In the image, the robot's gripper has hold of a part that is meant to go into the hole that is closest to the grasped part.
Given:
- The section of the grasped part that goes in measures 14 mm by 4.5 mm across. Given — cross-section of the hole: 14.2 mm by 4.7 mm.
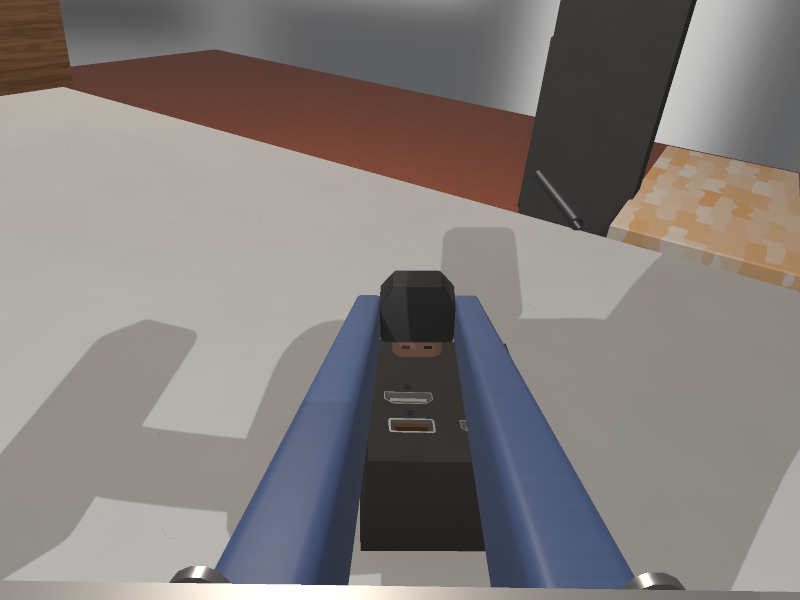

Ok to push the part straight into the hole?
No. Swing the part's rear end 4.6° right and 12.0° to the far side, pivoting on its lower end. Roll it 4.5° counterclockwise, as seen from its rear end. Move the part 1 mm left. Then push it straight in.
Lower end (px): [416, 352]
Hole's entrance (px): [408, 397]
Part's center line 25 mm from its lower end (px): [417, 286]
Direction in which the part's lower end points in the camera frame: [0.01, 0.74, 0.67]
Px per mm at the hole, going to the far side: 2.1
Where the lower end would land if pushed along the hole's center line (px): [411, 397]
